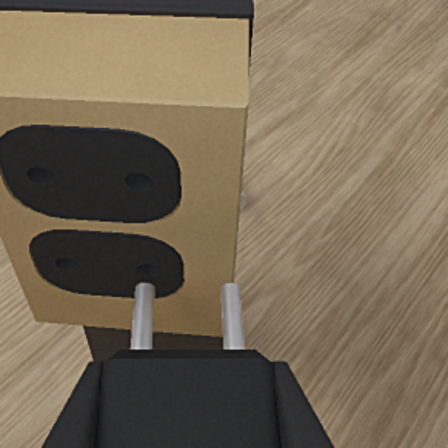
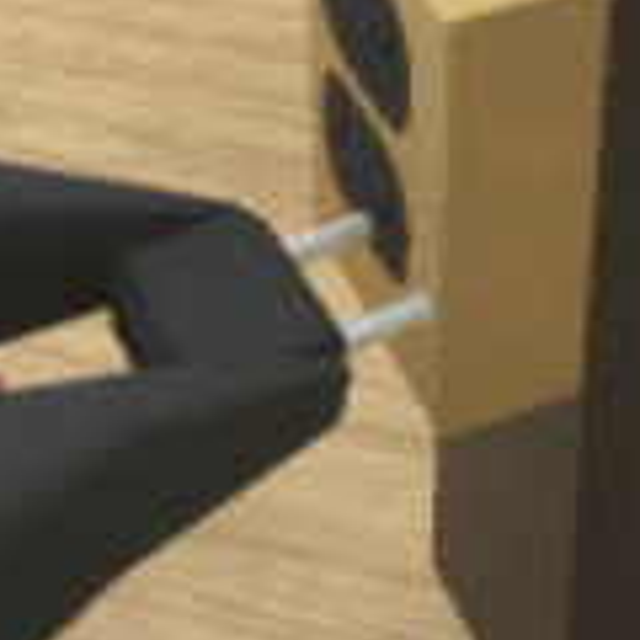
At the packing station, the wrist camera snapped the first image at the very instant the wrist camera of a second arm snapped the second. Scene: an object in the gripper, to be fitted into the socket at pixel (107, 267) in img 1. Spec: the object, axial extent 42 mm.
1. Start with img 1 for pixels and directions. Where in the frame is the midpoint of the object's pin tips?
(187, 285)

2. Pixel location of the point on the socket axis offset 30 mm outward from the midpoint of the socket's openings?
(74, 416)

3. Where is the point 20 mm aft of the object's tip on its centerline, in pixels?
(187, 383)

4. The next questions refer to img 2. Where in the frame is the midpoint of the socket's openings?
(363, 176)

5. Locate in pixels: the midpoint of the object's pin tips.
(398, 264)

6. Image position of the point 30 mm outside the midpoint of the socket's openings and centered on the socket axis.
(186, 229)

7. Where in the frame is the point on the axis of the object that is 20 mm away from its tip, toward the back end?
(281, 310)

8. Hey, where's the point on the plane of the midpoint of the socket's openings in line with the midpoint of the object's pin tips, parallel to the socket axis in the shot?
(412, 259)

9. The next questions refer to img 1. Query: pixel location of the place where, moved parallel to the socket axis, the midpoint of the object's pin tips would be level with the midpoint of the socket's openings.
(188, 276)

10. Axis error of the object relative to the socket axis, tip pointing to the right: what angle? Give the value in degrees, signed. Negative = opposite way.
-5

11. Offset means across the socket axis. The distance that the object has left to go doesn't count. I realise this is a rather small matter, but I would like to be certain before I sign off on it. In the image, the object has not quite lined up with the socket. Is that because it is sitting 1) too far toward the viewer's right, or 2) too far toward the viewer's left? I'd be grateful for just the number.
1
